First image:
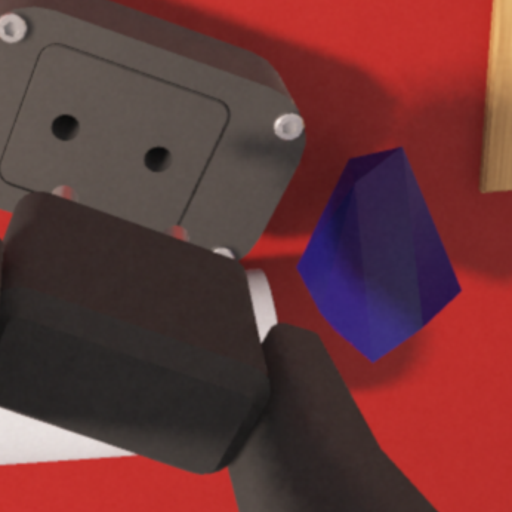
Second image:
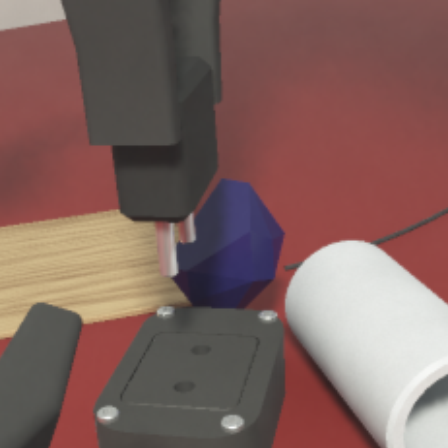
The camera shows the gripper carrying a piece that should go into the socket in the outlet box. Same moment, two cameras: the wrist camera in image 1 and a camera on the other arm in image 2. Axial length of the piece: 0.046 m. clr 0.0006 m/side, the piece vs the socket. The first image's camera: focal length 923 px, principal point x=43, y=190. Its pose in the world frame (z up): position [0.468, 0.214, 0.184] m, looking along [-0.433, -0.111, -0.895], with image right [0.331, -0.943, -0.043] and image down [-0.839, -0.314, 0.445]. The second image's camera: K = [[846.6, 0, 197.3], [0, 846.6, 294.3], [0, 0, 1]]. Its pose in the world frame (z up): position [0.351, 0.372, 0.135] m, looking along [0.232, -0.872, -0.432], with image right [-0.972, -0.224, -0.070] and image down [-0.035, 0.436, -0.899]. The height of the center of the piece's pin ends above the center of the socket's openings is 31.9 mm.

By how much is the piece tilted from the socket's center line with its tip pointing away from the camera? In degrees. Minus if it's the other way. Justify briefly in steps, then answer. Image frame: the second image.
Tip at x=178, y=257
20 mm back along its center line: x=171, y=181
If it were straight, that would be at x=171, y=180
The difference has a component of 1.2 px closer to the camera
At about 1.29 px/mm, that's 1.2 / 1.29 = 0.9 mm
Its tail end leans asin(0.9 / 20) = 3° that way, so its tip points farther from the camera
=> +3
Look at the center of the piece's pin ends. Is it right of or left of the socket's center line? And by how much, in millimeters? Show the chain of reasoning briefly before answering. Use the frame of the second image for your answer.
Tip at x=178, y=257, socket at x=192, y=367
Gap along the axis ≈ 31.9 mm
Pushed straight in, it lands at x=188, y=367
Its miss has a component of 4.6 px left
Scale that way ≈ 3.77 px/mm
Offset = 4.6 / 3.77 = 1.2 mm
=> left, 1.2 mm
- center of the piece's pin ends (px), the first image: x=120, y=216
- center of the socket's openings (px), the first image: x=112, y=143
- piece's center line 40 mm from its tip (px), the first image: x=115, y=367
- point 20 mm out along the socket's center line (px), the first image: x=114, y=190
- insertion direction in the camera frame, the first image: [0.04, -0.44, 0.89]
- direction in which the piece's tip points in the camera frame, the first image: [0.09, -0.43, 0.90]
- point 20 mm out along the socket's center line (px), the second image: x=187, y=300
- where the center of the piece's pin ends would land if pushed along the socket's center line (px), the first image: x=114, y=137
